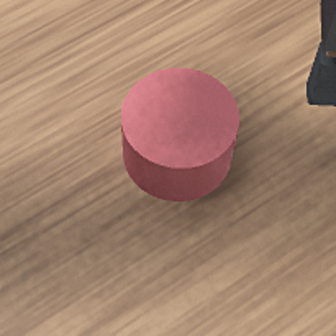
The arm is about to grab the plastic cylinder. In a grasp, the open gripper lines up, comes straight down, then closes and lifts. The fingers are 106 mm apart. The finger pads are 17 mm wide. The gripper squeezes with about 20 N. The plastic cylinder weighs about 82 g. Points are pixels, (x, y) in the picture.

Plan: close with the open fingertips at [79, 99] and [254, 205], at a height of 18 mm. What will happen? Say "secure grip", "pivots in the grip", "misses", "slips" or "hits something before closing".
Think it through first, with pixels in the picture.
Way in: clear.
The fingers overlap it by 18 mm from their tips.
Width at the pads: 56 mm
Once gripped, the pads press on it about 10° from head-on.
Weight: about 82 g
Center of mass: [178, 135], 11 mm horizontally from the middle of where it's gripped
The pads can hold that.
Answer: secure grip
